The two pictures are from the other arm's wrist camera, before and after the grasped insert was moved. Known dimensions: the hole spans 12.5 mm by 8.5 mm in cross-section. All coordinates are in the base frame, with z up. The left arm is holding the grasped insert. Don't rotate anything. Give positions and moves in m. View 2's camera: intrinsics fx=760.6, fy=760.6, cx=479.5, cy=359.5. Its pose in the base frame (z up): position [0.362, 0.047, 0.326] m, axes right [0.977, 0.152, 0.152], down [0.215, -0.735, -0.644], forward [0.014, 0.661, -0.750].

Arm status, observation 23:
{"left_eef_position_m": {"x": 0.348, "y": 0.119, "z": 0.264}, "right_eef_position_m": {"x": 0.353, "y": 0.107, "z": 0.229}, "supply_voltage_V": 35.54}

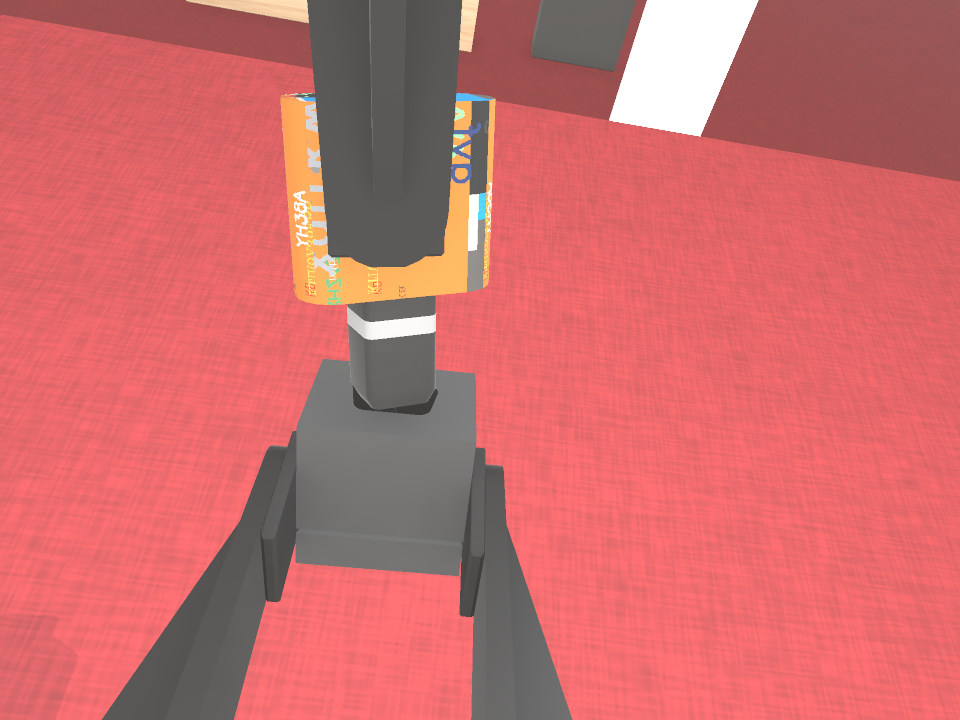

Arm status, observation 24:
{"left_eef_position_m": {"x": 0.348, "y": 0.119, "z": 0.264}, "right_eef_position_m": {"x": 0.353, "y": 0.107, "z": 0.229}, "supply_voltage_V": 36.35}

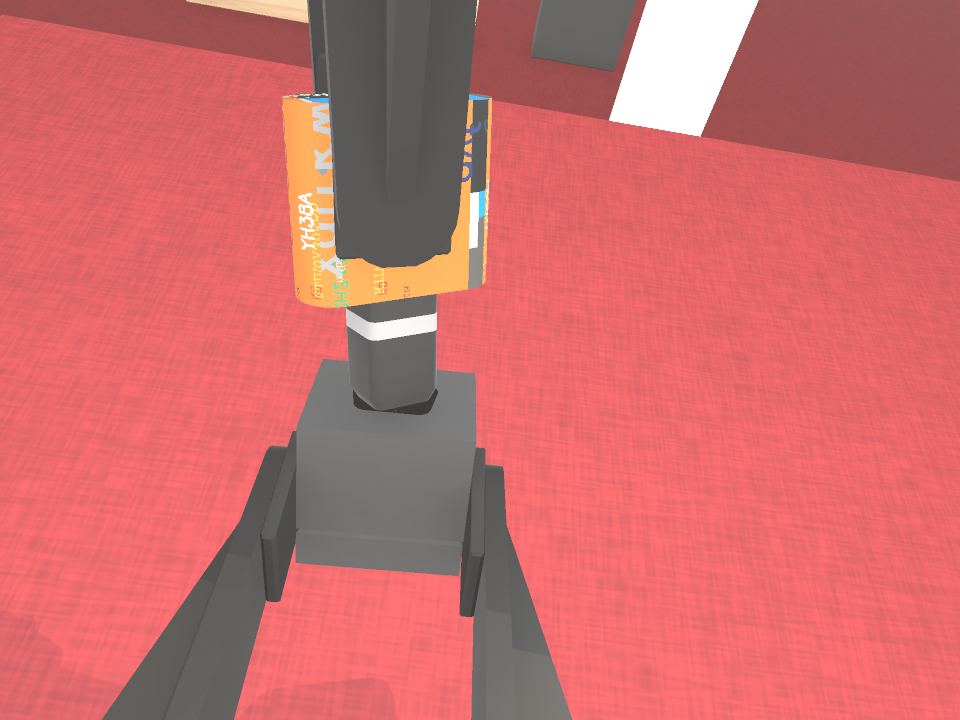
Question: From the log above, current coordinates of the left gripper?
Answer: {"x": 0.348, "y": 0.119, "z": 0.264}
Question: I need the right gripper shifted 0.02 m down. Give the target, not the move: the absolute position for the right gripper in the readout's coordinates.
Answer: {"x": 0.353, "y": 0.107, "z": 0.209}
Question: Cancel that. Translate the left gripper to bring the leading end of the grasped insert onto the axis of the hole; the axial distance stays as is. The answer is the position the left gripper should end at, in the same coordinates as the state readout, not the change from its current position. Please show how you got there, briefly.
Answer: Now at {"x": 0.348, "y": 0.119, "z": 0.264}
Move by {"x": -0.001, "y": 0.004, "z": -0.002}
x: 0.348 - 0.001 = 0.347
y: 0.119 + 0.004 = 0.123
z: 0.264 - 0.002 = 0.262
So: {"x": 0.347, "y": 0.123, "z": 0.262}
